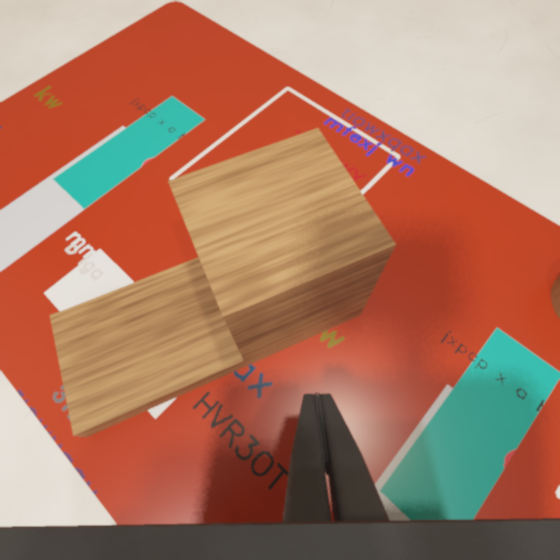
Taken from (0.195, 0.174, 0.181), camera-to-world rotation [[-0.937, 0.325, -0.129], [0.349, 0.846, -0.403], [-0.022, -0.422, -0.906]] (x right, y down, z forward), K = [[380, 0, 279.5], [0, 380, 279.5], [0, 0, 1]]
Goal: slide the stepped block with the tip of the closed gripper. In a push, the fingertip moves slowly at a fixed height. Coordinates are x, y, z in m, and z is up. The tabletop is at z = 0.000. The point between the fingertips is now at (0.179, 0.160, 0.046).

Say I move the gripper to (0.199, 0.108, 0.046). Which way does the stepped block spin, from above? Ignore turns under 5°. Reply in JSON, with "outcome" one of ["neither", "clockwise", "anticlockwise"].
{"outcome": "clockwise"}

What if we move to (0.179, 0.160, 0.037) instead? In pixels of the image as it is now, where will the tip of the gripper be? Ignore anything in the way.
(315, 402)

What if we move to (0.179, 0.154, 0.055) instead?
(311, 377)

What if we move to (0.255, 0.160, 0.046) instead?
(94, 486)

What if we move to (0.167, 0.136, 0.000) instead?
(315, 353)

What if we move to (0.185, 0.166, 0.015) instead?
(305, 427)

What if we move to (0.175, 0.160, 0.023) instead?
(322, 403)
